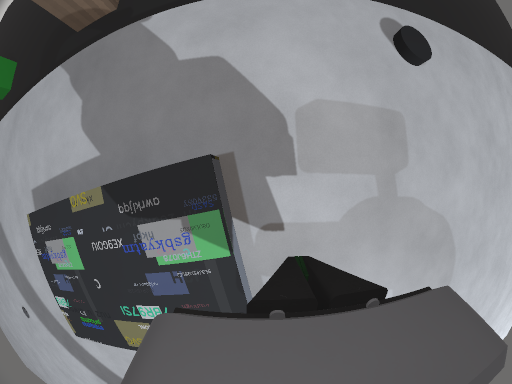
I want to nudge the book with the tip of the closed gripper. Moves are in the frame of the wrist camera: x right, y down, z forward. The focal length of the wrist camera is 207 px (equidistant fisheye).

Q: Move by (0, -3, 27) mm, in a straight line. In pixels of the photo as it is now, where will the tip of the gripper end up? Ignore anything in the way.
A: (290, 243)

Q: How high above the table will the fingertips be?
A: -11 mm

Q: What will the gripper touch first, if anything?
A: The table

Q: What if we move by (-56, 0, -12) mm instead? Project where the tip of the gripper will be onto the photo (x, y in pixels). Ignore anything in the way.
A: (195, 265)
